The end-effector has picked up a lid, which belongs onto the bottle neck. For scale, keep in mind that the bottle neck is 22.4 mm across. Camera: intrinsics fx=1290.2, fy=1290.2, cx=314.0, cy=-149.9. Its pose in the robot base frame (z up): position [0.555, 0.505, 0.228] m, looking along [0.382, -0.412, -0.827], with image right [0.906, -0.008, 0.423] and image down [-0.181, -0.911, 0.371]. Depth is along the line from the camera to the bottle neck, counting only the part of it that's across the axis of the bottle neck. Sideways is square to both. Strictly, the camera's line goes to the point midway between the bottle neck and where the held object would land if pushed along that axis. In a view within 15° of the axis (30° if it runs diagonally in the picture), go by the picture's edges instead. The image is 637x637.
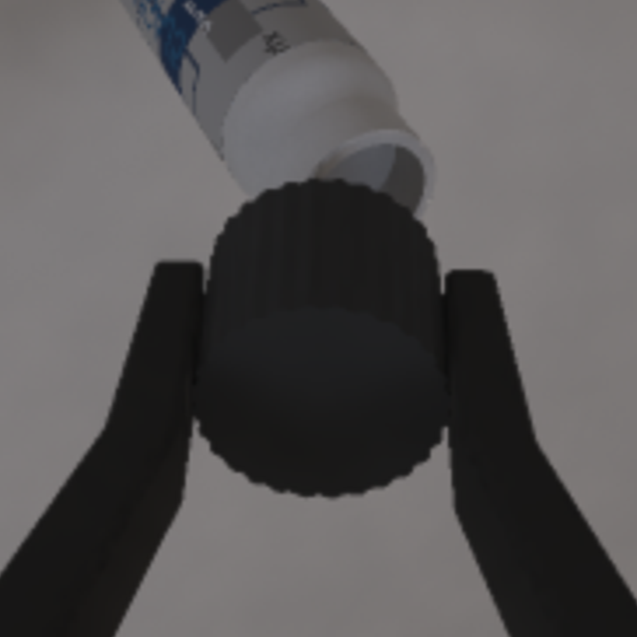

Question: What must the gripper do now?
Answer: Swing the lid's rear end 23° to the right and 13° away from the viewer, pivoting on its leading end. Move the lid 10.0 mm to the right and 5.6 mm away from the viewer. Then guide it straight on.

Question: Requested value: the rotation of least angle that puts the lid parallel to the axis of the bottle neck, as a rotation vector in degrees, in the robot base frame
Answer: [0, 26, 0]

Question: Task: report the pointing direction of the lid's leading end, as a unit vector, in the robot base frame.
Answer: [0.45, -0.01, -0.89]

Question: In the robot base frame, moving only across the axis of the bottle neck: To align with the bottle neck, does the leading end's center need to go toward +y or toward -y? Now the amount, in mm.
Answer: 0.4 mm -y
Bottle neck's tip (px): [367, 200]
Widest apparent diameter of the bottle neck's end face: 156 px
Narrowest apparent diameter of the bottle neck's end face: 108 px
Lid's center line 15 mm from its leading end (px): [322, 360]
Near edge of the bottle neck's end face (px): [335, 154]
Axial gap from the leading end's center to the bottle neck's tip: 10.3 mm
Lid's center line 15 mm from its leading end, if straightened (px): [378, 351]
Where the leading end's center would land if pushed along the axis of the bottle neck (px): [292, 222]
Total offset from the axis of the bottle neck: 11.5 mm
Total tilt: 26°
